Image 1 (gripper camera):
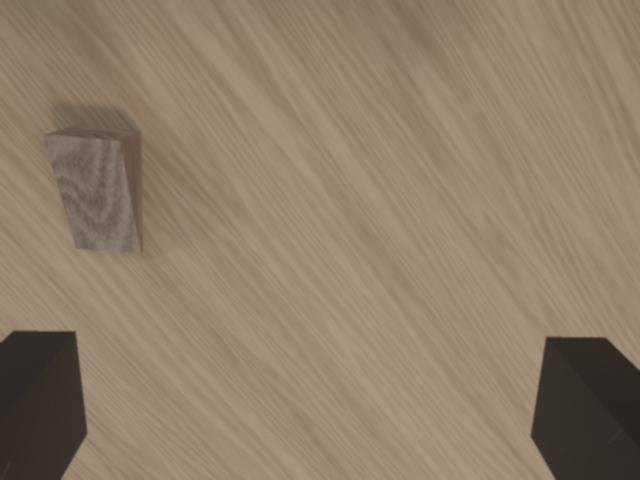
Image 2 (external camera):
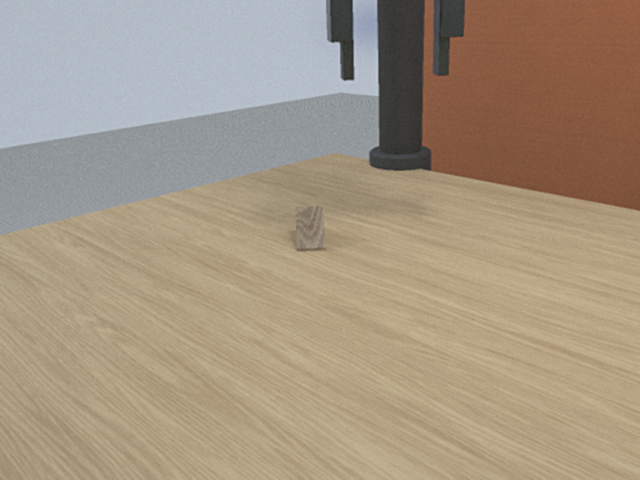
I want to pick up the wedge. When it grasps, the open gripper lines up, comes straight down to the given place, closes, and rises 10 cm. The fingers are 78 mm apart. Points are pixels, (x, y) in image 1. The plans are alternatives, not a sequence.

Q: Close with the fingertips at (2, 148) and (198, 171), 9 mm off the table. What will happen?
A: It's held firmly, and lifts cleanly.

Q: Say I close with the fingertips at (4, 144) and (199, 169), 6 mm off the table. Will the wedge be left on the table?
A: No
